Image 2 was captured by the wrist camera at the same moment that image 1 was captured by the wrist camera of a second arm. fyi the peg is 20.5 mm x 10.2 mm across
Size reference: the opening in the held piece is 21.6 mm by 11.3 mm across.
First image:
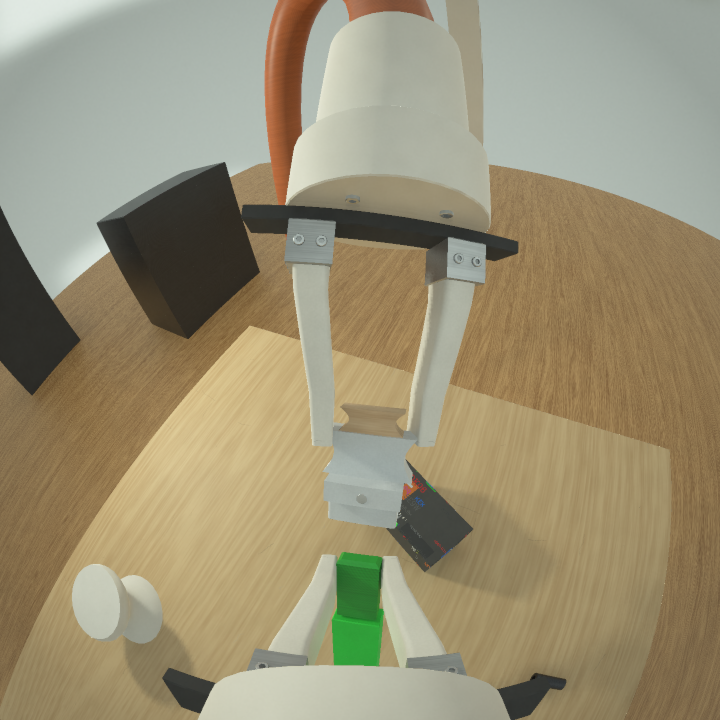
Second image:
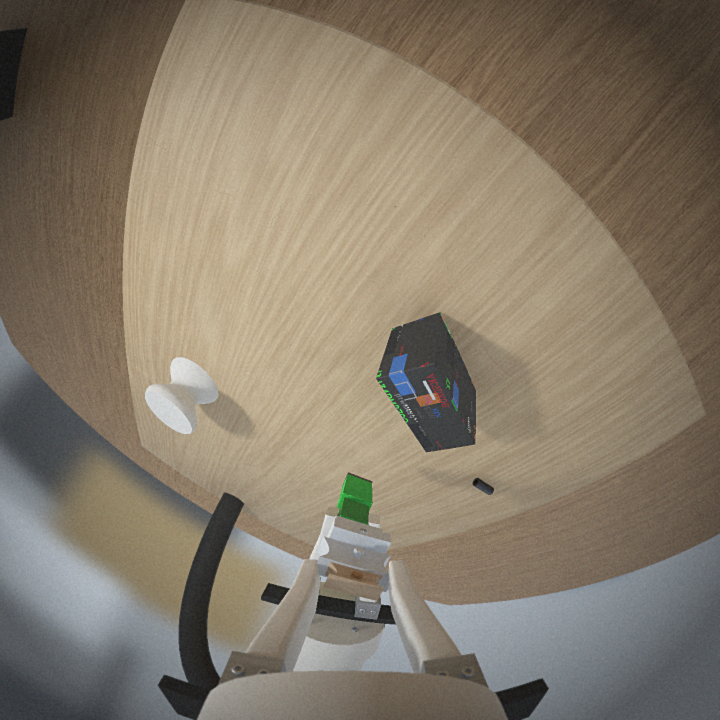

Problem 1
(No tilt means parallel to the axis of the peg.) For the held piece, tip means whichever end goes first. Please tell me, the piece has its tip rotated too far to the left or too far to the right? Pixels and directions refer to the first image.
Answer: Too far to the left.

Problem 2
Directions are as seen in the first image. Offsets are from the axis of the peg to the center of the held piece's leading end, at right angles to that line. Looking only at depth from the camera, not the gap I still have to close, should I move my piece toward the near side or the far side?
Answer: Toward the near side.

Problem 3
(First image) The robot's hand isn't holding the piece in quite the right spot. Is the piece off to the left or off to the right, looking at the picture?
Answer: It's off to the right.

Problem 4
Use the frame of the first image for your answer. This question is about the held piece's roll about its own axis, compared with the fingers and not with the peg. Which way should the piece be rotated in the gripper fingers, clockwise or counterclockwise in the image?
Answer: Counterclockwise

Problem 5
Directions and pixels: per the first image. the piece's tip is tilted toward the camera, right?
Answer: no
